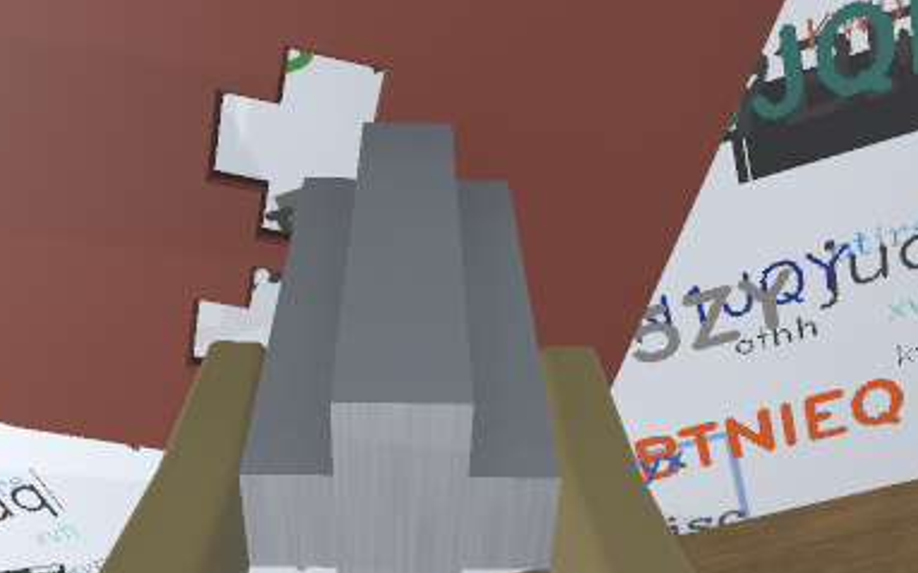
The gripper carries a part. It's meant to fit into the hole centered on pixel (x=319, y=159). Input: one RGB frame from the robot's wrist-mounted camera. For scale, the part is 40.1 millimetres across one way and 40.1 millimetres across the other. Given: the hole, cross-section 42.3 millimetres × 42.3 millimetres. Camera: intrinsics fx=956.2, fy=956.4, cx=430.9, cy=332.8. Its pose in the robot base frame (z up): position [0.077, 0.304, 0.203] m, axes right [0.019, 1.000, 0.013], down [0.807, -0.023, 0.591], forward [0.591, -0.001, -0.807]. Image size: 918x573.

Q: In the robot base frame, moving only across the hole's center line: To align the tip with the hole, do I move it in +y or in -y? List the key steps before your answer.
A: Move right ≈ -18.7 mm, along [0.15, 0.99, 0.00]
Move away from the camera ≈ -5.4 mm, along [0.99, -0.15, 0.00]
y: -18.7 × 0.99 + -5.4 × -0.15 = -17.7 mm
Final answer: -y

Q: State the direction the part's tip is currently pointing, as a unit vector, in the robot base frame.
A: [0.02, 0.00, -1.00]

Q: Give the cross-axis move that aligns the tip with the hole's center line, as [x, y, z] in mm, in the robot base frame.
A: [-8.1, -17.7, 0.0]

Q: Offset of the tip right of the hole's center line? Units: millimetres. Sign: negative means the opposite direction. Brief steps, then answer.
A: Tip at (406, 217), hole at (319, 159)
Gap along the axis ≈ 10.8 mm
Pushed straight in, it lands at (406, 192)
Its miss has a component of 89.9 px right
Scale that way ≈ 4.82 px/mm
Offset = 89.9 / 4.82 = 18.7 mm
Final answer: 18.7

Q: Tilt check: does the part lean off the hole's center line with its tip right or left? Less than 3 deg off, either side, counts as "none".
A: none

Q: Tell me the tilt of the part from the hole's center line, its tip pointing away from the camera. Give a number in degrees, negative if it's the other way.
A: 1

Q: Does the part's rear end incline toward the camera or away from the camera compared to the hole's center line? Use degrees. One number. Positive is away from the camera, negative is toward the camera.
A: -1

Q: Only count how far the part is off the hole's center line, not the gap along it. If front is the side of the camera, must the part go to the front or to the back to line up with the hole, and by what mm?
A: To the front, 5.4 mm.

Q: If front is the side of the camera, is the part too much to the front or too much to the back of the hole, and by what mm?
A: Too much to the back, 5.4 mm.

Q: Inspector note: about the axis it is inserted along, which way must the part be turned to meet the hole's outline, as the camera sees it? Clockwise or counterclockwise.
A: clockwise

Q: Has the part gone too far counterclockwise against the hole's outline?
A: Yes
